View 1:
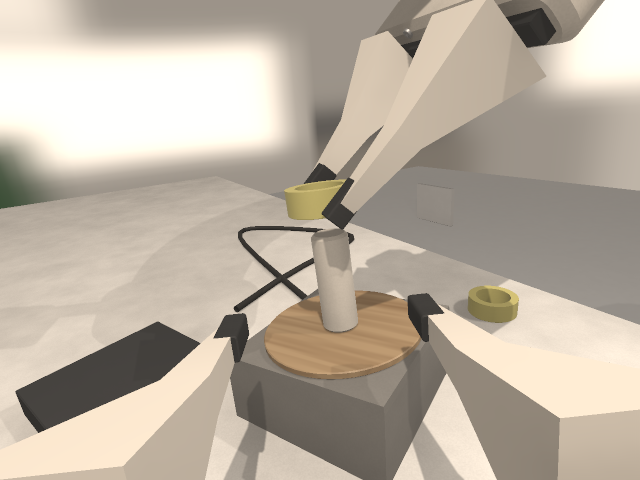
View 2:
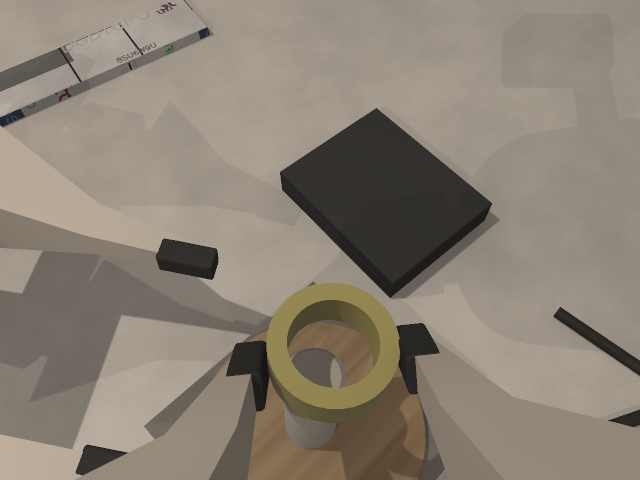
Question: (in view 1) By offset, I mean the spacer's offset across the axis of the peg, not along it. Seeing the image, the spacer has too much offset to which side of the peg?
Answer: The left

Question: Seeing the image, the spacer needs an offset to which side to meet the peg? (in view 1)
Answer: The right

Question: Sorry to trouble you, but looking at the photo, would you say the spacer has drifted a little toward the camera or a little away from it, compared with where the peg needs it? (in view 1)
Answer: away

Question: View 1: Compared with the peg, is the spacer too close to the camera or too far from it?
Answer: Too far
